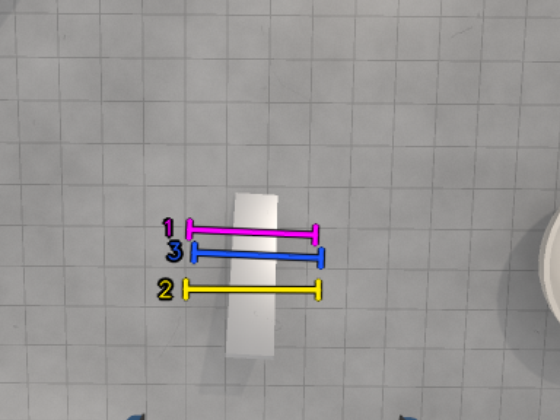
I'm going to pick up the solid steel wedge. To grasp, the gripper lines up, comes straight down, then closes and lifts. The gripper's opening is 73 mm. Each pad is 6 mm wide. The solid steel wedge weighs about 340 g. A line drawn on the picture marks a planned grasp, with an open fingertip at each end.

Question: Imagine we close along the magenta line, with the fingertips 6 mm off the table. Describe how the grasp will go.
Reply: It's held firmly, and lifts cleanly.
